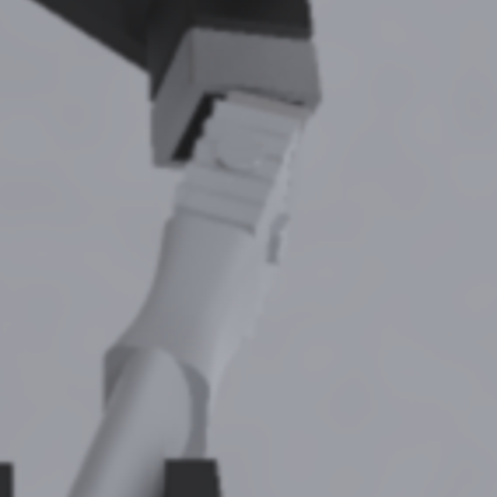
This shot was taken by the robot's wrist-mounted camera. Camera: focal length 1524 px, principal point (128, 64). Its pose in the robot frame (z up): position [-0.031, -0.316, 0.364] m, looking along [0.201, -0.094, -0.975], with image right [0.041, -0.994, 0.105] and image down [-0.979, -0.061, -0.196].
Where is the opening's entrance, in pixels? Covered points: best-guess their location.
(234, 132)
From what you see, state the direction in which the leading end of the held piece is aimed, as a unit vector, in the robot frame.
[0.76, -0.37, -0.53]
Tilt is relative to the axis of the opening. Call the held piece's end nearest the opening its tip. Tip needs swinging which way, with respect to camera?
Toward the camera.
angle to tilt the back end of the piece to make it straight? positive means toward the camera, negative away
-17°
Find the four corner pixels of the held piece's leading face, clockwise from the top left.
(233, 89), (310, 108), (301, 185), (227, 166)
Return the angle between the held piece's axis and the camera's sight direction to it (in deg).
45
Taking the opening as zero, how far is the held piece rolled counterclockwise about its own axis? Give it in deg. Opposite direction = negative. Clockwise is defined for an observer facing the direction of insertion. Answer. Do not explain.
+15
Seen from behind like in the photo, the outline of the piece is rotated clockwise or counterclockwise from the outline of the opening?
counterclockwise
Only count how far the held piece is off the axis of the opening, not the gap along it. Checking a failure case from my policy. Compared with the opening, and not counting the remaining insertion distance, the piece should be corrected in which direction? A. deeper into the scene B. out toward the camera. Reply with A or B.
A
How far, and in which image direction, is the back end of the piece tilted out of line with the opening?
20° to the left
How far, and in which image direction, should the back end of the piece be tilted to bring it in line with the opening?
20° to the right
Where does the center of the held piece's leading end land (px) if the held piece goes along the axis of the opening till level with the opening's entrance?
(265, 113)
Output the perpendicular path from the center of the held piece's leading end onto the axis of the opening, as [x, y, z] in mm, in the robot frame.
[-1.8, 2.9, -3.9]
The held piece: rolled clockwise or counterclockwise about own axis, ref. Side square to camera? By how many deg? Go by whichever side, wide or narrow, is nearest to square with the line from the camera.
12° counterclockwise
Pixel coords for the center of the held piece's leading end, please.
(267, 138)
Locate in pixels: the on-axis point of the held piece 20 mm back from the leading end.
(215, 262)
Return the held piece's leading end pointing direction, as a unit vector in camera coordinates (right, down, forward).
[0.34, -0.62, 0.71]
